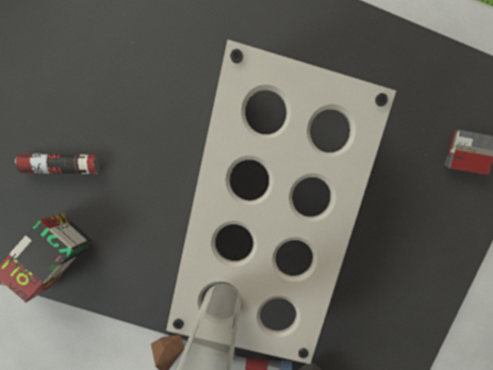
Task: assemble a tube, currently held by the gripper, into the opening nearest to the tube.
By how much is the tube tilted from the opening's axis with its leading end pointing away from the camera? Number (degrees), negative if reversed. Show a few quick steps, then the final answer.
If it were straight, the tube would be seen about 17° from end-on
It's seen about 21° from end-on
Its tail end leans 21 - 17 = 4° away from the camera, so its leading end points toward the camera
Answer: -4
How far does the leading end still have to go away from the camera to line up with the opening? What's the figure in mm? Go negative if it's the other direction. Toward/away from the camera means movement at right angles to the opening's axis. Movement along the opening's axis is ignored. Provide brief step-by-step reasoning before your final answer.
Leading end at (223, 300), opening at (219, 302)
Gap along the axis ≈ 0.7 mm
Pushed straight in, it lands at (223, 300)
Its miss has a component of 3.2 px toward the camera
Scale that way ≈ 1.81 px/mm
Offset = 3.2 / 1.81 = 1.8 mm
Answer: 1.8
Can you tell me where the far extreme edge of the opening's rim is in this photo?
(215, 320)
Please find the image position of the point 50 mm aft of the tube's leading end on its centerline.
(212, 340)
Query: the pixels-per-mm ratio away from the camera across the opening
1.8
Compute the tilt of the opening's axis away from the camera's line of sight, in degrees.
18°
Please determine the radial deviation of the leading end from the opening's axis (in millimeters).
2.4 mm
